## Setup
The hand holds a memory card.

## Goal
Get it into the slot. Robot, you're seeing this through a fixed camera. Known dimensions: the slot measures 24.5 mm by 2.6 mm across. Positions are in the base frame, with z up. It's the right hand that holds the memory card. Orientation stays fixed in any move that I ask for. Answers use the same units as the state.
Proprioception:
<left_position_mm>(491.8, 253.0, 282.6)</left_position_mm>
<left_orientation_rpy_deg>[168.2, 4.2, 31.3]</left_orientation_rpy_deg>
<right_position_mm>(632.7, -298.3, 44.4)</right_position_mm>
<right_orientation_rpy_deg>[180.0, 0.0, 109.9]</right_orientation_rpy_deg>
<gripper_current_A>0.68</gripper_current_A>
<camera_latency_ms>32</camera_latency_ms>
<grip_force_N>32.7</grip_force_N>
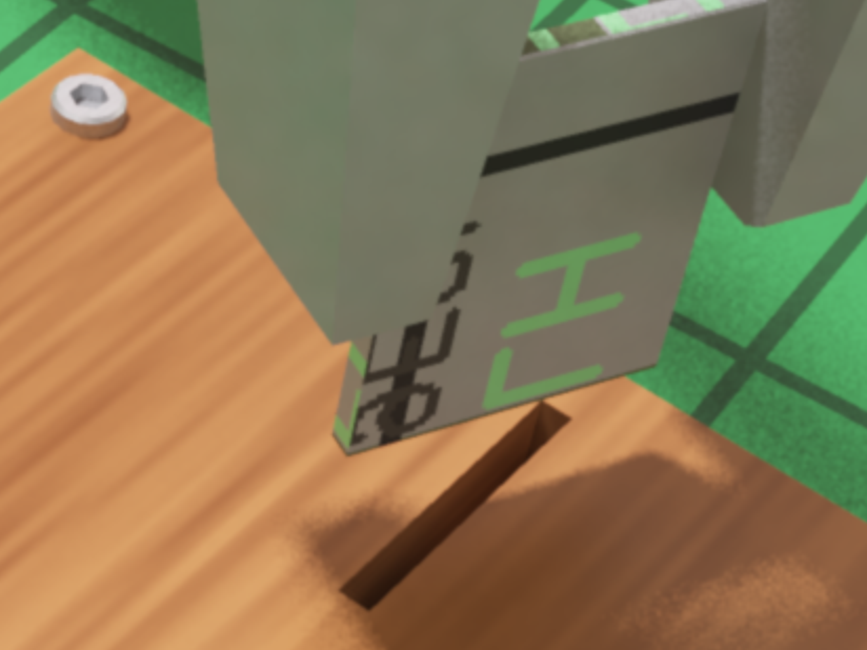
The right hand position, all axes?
(632.7, -298.3, 44.4)

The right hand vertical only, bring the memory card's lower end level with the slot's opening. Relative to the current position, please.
(0.0, 0.0, -8.3)
